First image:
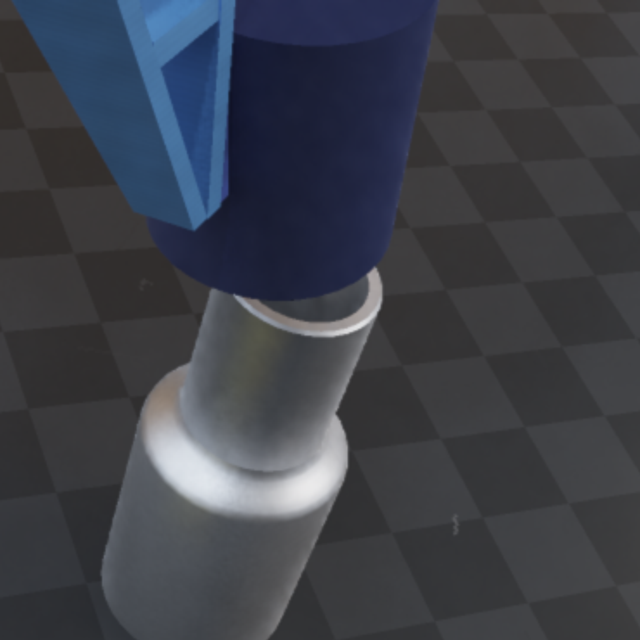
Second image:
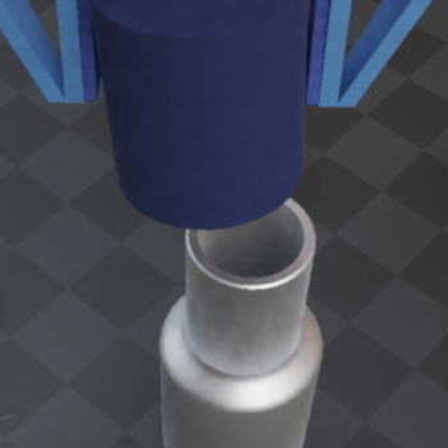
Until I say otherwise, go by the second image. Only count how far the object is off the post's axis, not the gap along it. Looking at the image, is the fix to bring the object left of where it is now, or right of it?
The fix is to bring it right.

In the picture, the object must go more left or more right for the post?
More right

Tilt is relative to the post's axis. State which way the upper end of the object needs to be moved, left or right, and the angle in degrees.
Right, 5 degrees

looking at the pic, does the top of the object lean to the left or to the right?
left

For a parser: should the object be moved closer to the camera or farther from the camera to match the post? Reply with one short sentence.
It should be moved closer to the camera.

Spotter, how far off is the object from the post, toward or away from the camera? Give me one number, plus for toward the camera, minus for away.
-2.8 mm

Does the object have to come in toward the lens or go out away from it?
in

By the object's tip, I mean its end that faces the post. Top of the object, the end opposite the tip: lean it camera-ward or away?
Camera-ward
